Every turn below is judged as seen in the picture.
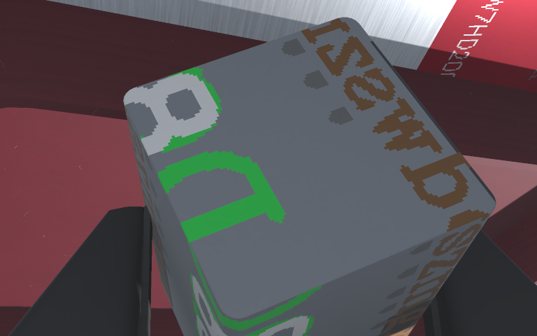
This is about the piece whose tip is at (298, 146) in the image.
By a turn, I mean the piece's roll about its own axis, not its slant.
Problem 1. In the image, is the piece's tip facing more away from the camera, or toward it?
toward

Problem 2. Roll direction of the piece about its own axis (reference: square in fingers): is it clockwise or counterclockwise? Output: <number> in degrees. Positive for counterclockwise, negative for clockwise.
+22.7

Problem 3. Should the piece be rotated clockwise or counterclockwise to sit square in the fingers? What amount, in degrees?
22.7 degrees clockwise
